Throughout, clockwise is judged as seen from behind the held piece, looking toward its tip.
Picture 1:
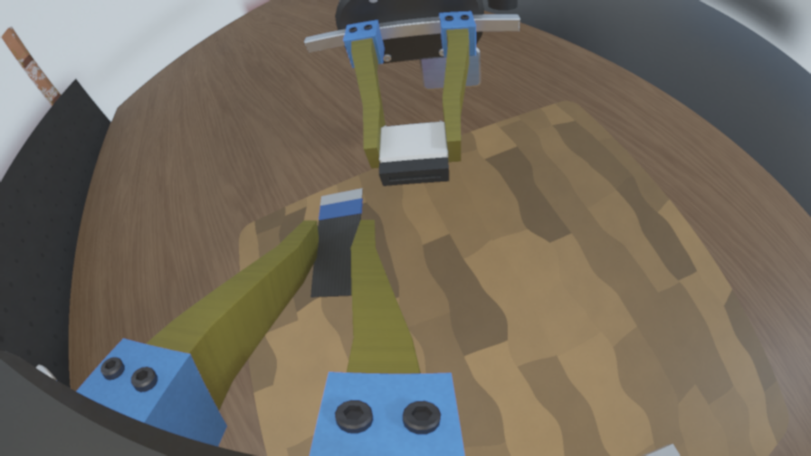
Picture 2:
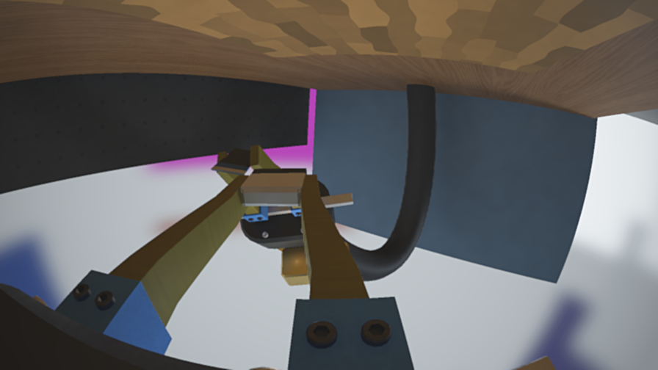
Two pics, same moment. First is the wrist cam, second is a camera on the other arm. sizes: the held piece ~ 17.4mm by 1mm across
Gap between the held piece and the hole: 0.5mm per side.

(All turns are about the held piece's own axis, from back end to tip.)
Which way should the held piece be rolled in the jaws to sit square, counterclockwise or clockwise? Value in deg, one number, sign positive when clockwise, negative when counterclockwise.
19

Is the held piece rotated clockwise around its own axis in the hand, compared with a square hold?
No
